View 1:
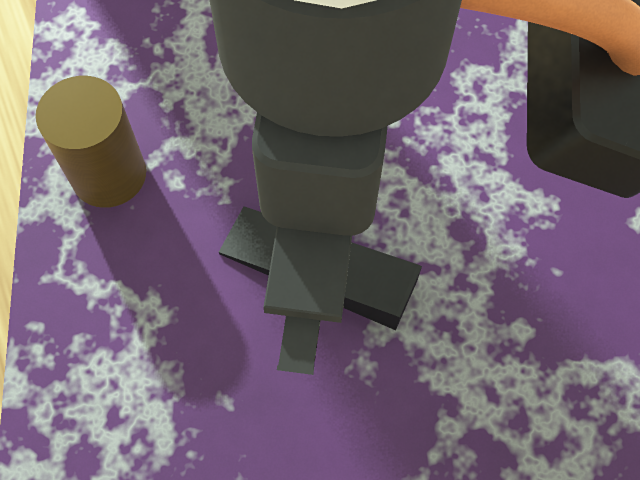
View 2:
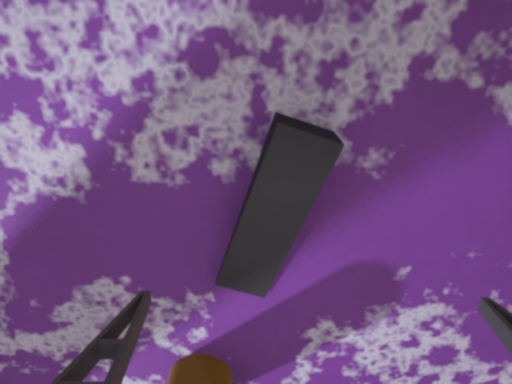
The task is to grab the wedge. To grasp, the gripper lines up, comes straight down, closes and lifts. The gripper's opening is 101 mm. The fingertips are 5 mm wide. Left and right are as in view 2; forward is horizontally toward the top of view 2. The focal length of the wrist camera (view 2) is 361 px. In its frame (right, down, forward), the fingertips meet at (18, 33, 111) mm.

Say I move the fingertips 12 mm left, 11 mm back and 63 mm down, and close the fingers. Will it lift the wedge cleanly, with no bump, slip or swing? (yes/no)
yes
